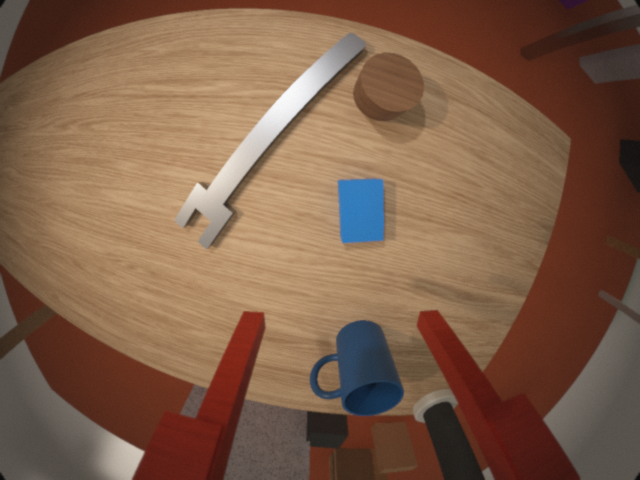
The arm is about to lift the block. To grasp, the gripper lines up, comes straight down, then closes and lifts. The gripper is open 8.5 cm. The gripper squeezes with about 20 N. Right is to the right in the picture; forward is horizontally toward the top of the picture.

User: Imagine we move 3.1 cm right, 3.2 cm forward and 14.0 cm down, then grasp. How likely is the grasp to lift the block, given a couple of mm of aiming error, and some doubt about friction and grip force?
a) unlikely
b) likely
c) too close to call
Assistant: b
